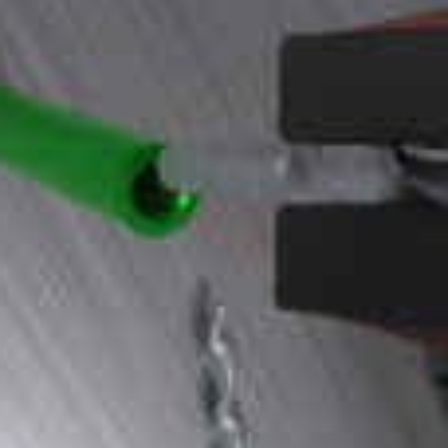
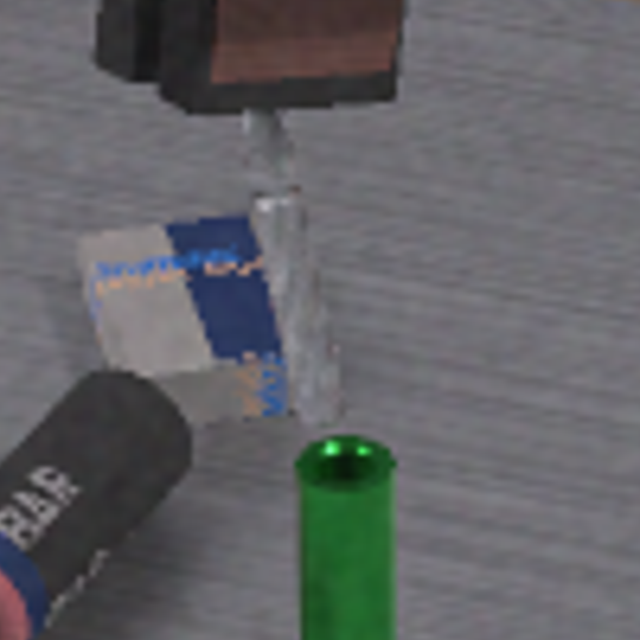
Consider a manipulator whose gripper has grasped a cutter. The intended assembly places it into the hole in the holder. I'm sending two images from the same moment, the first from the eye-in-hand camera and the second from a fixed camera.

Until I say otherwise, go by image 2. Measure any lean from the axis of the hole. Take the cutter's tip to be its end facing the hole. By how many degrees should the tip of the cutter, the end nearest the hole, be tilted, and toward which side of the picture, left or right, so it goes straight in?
10.0° to the left

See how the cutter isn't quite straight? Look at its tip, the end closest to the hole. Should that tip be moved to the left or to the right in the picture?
Left

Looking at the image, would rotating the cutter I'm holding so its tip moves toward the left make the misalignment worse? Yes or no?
No

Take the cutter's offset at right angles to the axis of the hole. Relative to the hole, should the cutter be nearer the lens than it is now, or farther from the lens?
Nearer

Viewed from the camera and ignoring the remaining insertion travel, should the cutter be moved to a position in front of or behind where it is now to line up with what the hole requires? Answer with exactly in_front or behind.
in_front

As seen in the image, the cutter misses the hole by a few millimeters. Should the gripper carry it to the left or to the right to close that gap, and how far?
To the right, 2.3 mm

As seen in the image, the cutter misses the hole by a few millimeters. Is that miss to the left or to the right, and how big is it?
To the left, 2.3 mm

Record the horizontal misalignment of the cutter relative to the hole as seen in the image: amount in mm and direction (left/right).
2.3 mm left

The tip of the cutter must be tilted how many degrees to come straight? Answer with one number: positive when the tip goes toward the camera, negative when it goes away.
-5.0°
